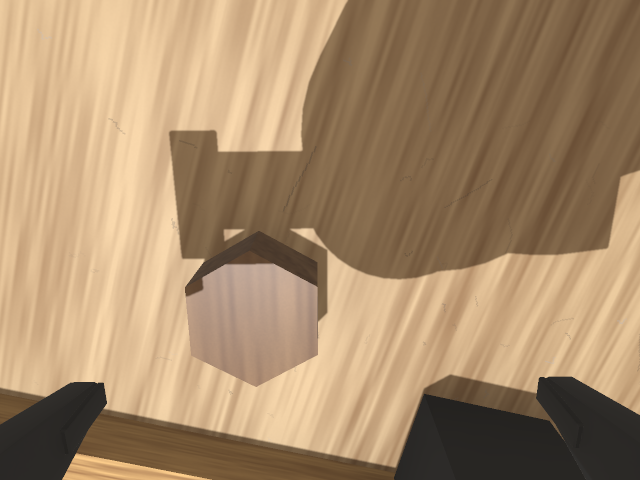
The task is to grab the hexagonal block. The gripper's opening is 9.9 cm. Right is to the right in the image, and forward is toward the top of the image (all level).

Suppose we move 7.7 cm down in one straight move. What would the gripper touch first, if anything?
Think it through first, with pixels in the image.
Path of the gripper's tip: [321, 389] to [320, 272]
Height above the table: 6.9 cm to -0.9 cm
After 7.0 cm, a finger hits the table at [453, 271].
Answer: The table

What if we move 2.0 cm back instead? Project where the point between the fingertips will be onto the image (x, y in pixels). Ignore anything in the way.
[321, 460]

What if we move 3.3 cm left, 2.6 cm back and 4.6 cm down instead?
[223, 375]

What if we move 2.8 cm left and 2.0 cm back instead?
[204, 461]

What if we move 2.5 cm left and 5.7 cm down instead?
[249, 292]

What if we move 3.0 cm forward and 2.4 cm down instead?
[320, 235]
